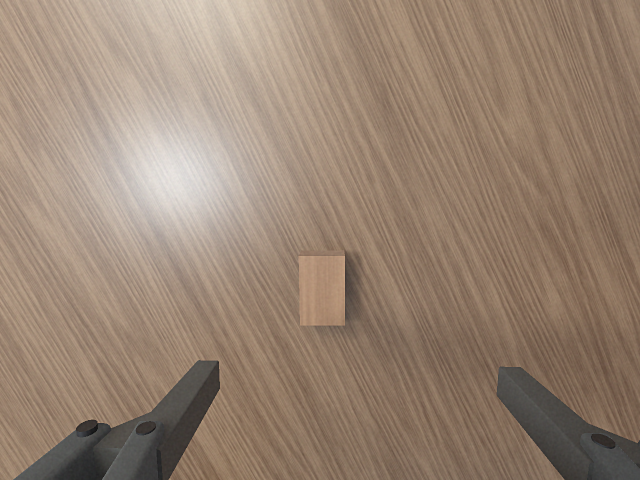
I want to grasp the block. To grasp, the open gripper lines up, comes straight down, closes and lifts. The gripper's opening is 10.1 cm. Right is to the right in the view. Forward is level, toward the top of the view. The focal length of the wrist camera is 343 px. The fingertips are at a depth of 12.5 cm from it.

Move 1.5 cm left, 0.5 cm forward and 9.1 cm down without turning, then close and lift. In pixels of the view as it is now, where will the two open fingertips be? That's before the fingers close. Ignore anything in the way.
[242, 289] and [403, 292]

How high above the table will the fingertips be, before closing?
0.6 cm

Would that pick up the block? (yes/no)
yes
